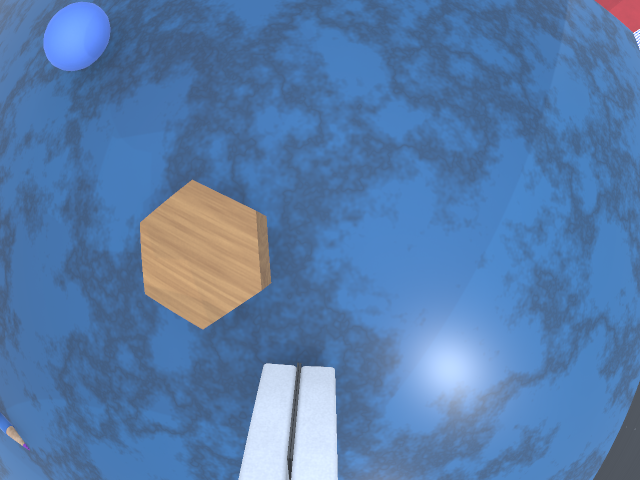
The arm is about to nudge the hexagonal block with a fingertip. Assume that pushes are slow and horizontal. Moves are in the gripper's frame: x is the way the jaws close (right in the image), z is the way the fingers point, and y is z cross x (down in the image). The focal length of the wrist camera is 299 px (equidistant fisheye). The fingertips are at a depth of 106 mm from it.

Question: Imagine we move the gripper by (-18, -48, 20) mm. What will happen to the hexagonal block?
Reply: It slides, and turns counterclockwise by about 40° (seen from above).

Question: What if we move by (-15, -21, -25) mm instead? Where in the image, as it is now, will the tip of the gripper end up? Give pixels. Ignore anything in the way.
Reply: (239, 391)
